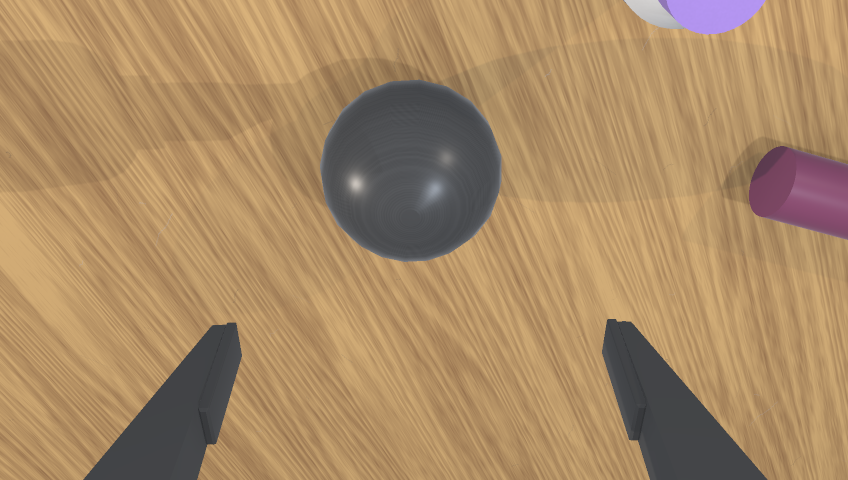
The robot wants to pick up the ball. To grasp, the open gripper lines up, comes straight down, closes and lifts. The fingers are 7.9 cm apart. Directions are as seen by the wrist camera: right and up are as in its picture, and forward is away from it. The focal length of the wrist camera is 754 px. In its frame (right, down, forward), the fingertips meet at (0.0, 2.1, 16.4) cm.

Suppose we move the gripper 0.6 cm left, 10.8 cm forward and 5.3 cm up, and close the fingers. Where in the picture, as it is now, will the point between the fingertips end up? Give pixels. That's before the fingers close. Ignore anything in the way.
(406, 149)

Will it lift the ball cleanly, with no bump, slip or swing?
Yes.
